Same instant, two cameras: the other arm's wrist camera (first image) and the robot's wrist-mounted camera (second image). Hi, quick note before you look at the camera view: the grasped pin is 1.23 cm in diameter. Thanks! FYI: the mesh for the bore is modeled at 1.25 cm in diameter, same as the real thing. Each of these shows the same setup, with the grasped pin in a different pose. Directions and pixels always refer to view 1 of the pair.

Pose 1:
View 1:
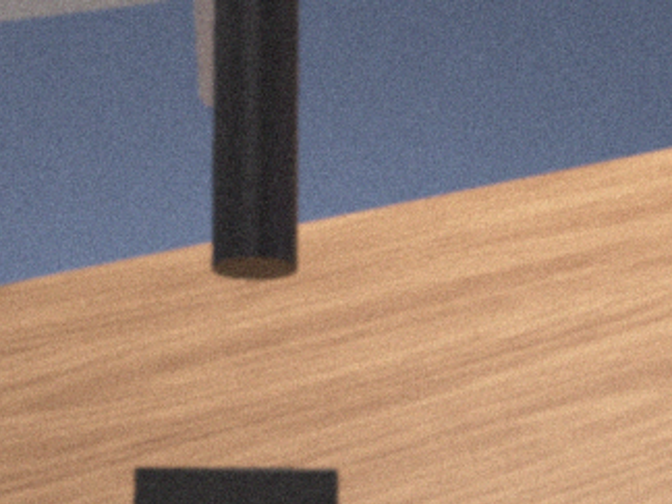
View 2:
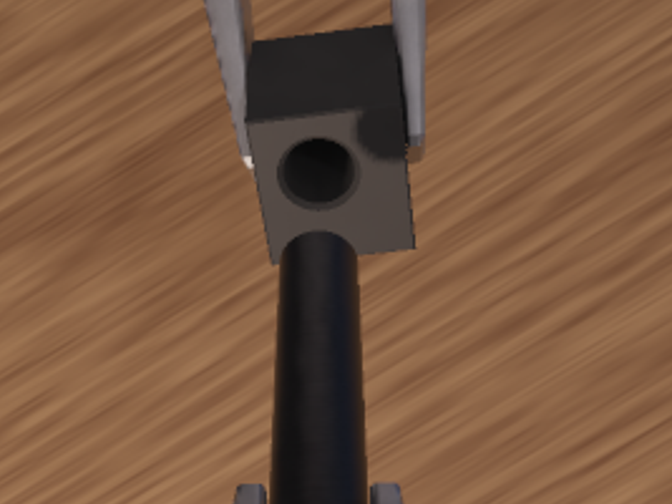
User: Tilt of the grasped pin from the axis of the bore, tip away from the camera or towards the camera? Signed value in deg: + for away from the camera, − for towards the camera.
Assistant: 0

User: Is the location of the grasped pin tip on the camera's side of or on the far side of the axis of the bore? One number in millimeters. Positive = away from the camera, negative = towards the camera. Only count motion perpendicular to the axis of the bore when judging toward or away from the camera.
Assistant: 0.0

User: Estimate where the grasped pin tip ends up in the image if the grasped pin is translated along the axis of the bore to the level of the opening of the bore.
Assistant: (253, 472)

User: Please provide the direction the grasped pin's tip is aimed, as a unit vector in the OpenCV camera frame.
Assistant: [-0.01, 1.00, -0.04]

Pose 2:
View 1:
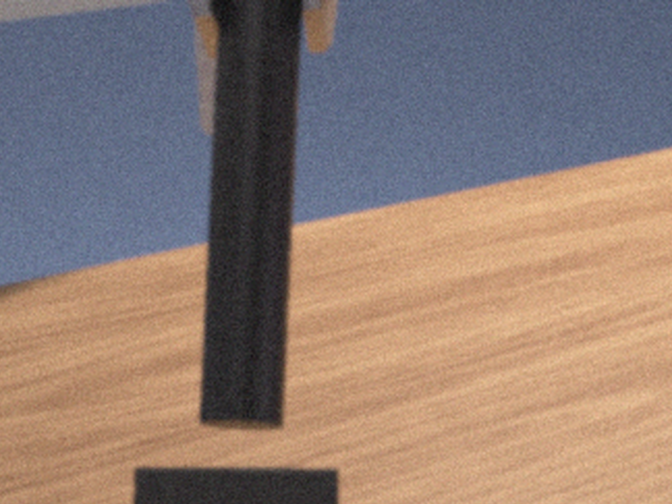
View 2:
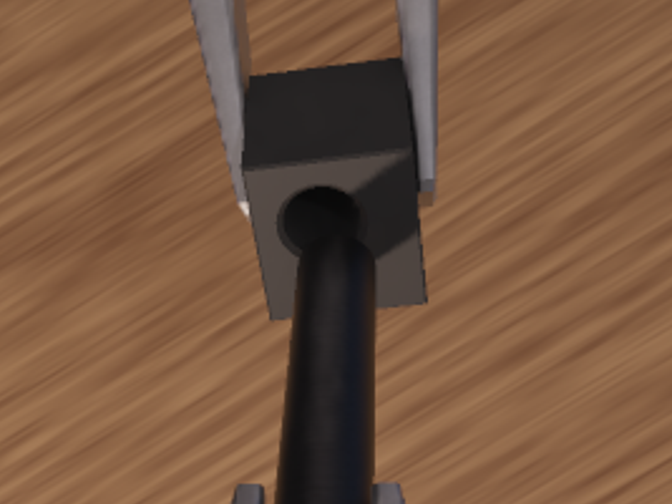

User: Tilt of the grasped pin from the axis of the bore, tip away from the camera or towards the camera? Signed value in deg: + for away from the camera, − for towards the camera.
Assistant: +1

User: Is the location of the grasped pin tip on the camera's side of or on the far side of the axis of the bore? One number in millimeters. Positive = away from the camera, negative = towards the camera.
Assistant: +4.0

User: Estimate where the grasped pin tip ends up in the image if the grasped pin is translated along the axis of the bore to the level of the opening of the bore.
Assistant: (240, 474)

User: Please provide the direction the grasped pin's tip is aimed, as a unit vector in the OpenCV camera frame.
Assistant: [-0.05, 1.00, -0.02]

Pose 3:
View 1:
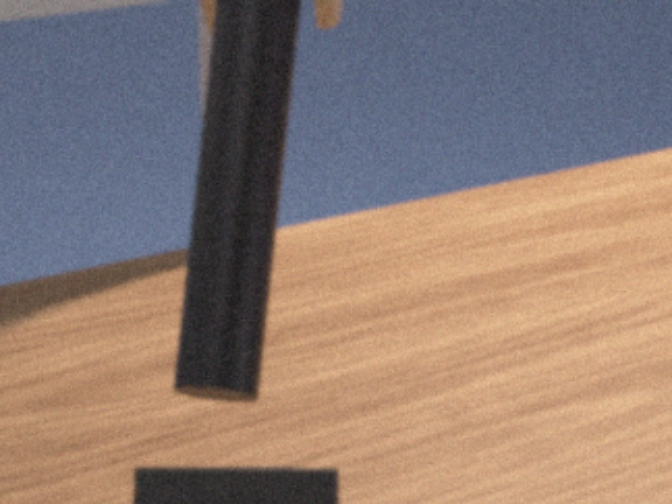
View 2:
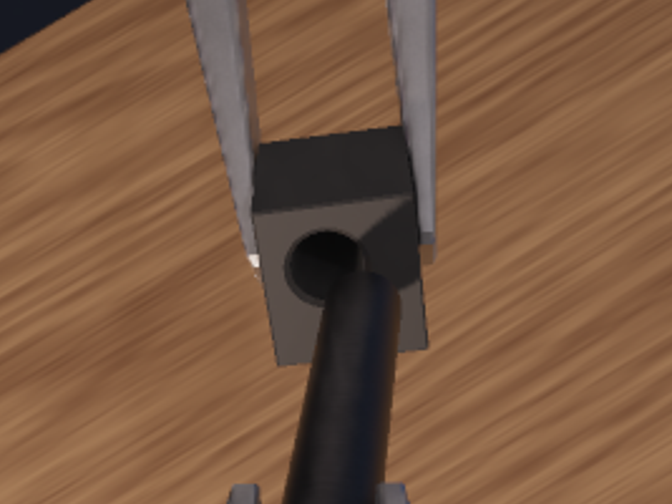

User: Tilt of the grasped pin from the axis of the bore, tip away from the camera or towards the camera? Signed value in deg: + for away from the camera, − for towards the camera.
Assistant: 0

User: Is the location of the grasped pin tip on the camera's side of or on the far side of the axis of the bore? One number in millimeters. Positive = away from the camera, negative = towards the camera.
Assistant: +2.1

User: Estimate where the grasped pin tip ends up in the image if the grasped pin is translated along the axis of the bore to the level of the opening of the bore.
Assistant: (215, 473)

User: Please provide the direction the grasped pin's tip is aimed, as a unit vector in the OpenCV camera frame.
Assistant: [-0.11, 0.99, -0.04]

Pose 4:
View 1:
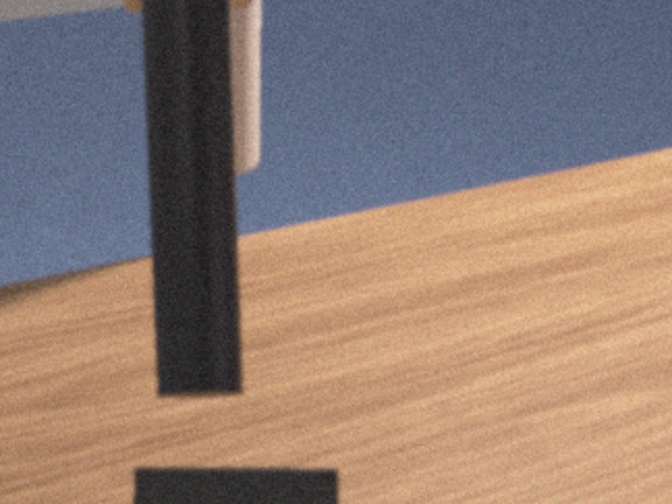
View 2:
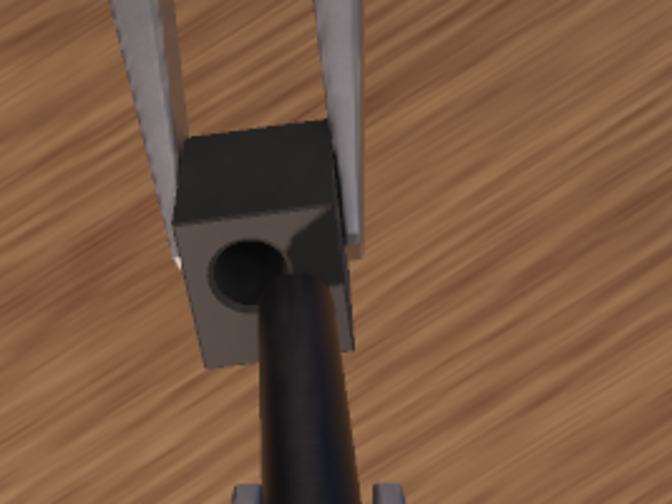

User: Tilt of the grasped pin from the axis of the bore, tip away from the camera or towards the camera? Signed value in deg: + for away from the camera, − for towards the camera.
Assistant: +5

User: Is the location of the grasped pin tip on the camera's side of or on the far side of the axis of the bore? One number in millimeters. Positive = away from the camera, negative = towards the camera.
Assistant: +0.7

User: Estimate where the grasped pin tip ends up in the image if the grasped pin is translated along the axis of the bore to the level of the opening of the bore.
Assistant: (199, 472)

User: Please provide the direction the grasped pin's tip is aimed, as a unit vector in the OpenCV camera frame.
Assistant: [0.04, 1.00, 0.04]

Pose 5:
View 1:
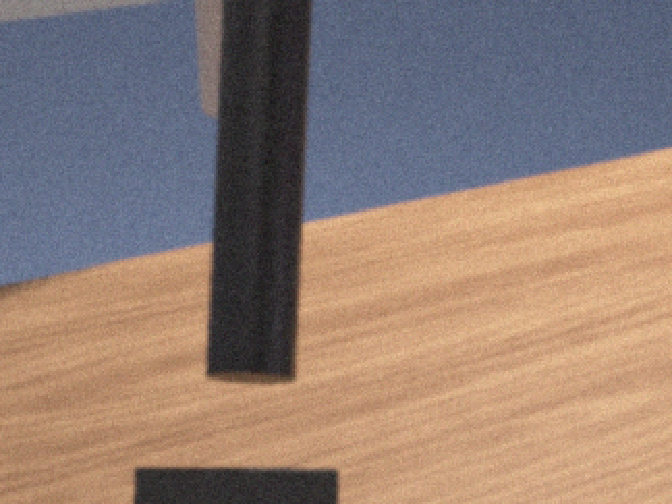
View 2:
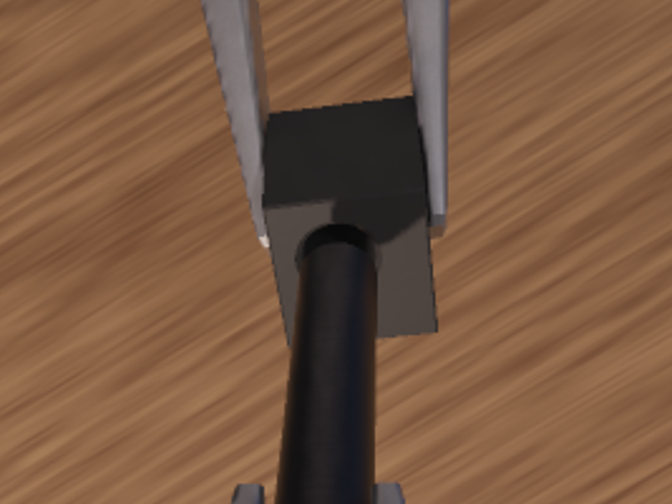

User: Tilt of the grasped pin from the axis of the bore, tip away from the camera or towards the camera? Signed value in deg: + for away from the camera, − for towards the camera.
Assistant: +3

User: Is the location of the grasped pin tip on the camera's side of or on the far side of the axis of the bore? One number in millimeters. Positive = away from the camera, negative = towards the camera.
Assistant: -4.7

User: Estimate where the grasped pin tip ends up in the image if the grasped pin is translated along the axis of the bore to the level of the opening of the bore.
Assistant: (250, 470)

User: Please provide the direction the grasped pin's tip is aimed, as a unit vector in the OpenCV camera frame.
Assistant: [-0.04, 1.00, 0.01]
